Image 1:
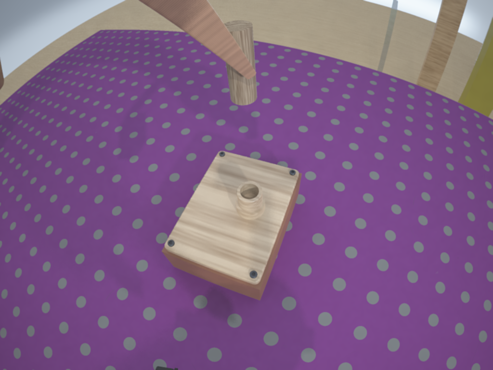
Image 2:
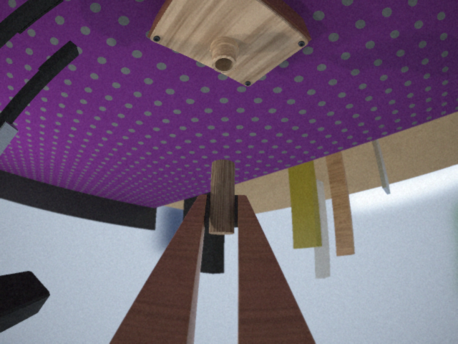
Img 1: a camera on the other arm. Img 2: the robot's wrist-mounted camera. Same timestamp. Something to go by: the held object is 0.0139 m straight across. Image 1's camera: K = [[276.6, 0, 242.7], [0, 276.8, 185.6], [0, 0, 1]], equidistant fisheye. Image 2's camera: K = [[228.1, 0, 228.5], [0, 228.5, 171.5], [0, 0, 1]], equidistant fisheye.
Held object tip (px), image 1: (243, 97)
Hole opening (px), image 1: (249, 191)
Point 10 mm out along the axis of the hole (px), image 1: (248, 183)
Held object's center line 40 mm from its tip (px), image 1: (236, 27)
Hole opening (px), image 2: (224, 64)
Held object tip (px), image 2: (223, 164)
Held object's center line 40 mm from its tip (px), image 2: (221, 231)
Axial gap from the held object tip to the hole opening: 85 mm
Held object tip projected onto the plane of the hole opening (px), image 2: (224, 65)
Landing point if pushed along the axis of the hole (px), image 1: (250, 190)

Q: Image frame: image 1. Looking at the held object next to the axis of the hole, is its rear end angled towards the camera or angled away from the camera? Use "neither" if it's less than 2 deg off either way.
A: neither

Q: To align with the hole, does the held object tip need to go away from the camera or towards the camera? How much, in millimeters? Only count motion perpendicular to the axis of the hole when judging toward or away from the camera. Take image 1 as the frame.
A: Towards, 1 mm

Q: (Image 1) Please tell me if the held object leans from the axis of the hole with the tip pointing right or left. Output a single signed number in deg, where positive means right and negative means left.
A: +1

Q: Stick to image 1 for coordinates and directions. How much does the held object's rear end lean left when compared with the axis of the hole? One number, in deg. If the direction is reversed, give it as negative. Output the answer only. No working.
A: +1
